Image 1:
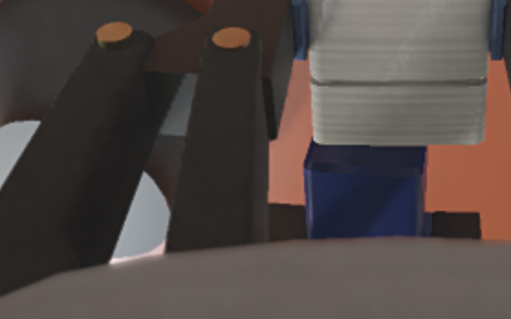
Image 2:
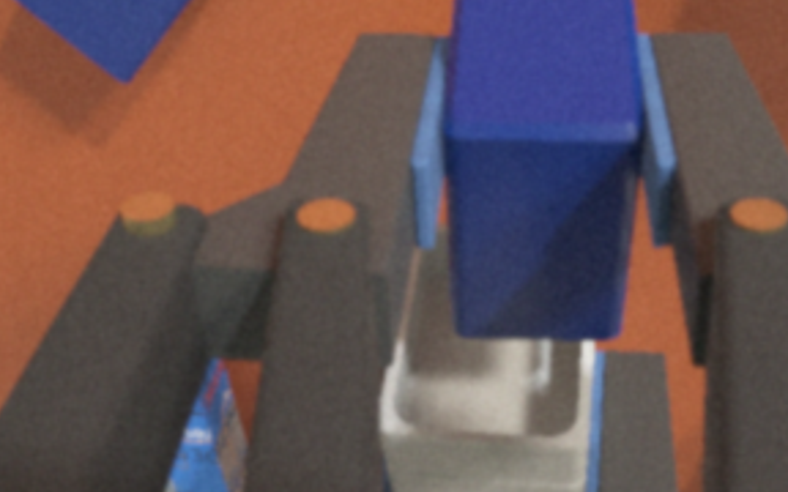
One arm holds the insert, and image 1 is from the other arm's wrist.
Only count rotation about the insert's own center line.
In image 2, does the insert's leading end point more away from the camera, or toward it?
away

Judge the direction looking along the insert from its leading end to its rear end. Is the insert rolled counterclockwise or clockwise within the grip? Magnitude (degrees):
0°
